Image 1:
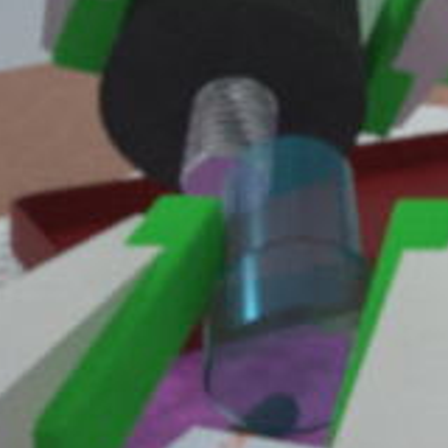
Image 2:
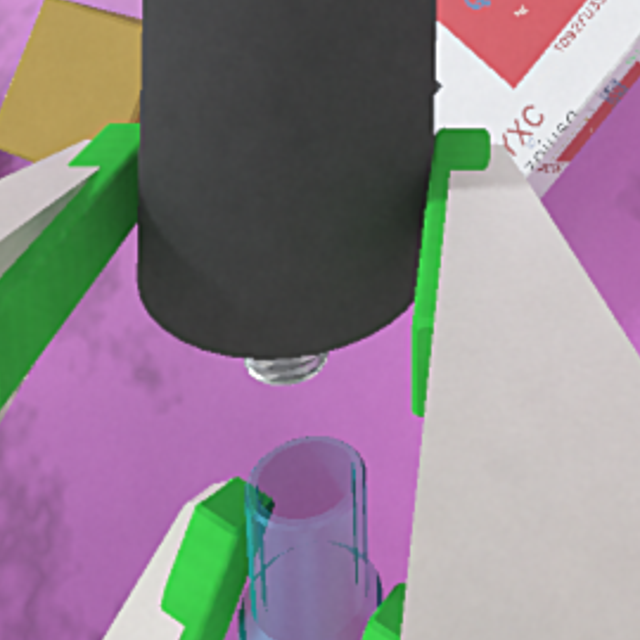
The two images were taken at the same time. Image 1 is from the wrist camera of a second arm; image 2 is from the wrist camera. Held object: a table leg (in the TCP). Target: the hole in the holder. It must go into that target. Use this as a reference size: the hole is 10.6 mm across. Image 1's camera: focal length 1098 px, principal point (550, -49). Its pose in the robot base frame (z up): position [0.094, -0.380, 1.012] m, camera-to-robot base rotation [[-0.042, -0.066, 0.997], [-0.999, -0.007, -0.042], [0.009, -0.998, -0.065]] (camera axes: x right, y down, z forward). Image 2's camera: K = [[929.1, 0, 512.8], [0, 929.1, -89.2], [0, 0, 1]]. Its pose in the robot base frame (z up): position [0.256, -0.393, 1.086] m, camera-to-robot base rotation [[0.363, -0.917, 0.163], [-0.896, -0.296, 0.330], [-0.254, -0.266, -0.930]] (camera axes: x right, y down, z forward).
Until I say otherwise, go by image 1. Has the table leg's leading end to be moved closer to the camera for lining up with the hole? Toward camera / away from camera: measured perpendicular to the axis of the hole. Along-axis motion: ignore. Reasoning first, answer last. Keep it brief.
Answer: Image 1: tip at (225, 186), hole at (288, 181)
Image 2: tip at (287, 356), hole at (306, 478)
Let g be the gap along the axis, d the offset away from image 1's camera, and s the offset to the right in image 1
s ≈ -6.5 mm
In image 1 it looks 0.2 mm out along the axis: 0.67 g - 0.74 d - 0.03 s = 0.2
In image 2 it looks 12.6 mm out along the axis: 0.73 g + 0.57 d - 0.36 s = 12.6
Solving: g = 8.2 mm, d = 7.5 mm
=> yes

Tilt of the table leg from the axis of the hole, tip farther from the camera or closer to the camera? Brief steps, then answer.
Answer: Tip at (225, 186)
30 mm back along its center line: (246, 27)
If it were straight, that would be at (226, 33)
The difference has a component of 6.2 px closer to the camera
At about 6.1 px/mm, that's 6.2 / 6.1 = 1.0 mm
Its back end leans asin(1.0 / 30) = 2° that way, so its tip points farther from the camera
=> farther

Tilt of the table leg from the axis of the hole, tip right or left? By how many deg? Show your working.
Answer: Tip at (225, 186)
30 mm back along its center line: (246, 27)
If it were straight, that would be at (226, 33)
The difference has a component of 19.6 px right
At about 7.7 px/mm, that's 19.6 / 7.7 = 2.5 mm
Its back end leans asin(2.5 / 30) = 5° that way, so its tip points left
=> left, 5 degrees

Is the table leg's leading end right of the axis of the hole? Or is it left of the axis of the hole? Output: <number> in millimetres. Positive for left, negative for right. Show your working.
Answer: Tip at (225, 186), hole at (288, 181)
Gap along the axis ≈ 8.2 mm
Pushed straight in, it lands at (225, 238)
Its miss has a component of 64.1 px left
Scale that way ≈ 9.85 px/mm
Offset = 64.1 / 9.85 = 6.5 mm
=> +6.5

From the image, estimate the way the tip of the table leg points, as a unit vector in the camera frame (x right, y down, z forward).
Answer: [0.15, 0.54, -0.83]

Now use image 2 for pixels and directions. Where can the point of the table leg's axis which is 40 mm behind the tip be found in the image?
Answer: (294, 39)

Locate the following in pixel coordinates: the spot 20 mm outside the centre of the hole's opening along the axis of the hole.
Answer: (299, 315)

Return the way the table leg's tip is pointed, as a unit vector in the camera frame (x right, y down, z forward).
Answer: [-0.08, 0.96, 0.27]

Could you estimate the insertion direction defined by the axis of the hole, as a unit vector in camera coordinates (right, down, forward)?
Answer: [-0.01, 0.98, 0.21]

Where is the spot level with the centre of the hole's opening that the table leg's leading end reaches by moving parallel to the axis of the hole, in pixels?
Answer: (289, 416)
